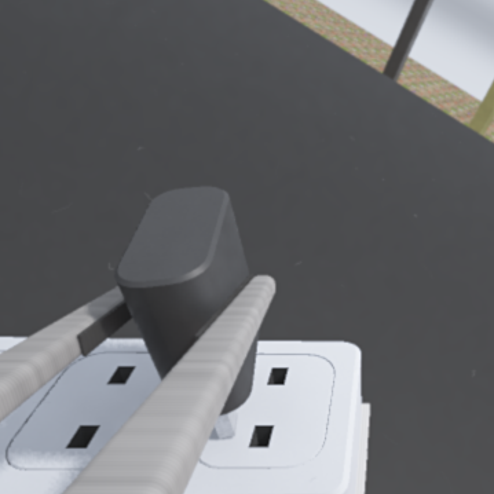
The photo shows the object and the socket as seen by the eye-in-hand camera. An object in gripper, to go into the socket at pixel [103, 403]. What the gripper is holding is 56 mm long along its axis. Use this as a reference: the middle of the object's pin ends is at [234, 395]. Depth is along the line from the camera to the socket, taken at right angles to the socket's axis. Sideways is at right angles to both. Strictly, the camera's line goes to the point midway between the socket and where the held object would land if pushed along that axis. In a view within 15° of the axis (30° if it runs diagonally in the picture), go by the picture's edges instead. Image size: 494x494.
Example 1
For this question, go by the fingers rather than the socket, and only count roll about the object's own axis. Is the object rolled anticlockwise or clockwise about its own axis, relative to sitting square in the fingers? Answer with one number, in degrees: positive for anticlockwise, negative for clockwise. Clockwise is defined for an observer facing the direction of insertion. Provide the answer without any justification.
11.0

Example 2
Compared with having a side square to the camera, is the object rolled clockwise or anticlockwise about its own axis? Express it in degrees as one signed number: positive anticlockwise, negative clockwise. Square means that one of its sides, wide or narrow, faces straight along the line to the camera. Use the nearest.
-19.6

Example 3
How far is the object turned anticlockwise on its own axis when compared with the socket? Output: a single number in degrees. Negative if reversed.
7.5

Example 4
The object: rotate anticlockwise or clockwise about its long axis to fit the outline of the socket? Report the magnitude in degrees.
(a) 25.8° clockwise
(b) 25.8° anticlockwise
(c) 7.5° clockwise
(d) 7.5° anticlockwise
c

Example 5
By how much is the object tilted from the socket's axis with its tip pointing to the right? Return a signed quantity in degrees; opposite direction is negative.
5.6

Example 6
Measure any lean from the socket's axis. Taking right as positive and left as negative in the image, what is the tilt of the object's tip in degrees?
5.6°

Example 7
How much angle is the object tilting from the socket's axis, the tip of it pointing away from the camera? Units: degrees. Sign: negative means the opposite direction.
1.0
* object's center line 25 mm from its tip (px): [212, 331]
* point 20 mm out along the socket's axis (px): [83, 348]
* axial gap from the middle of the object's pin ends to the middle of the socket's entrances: 1.2 mm
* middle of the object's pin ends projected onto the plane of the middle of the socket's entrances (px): [234, 398]
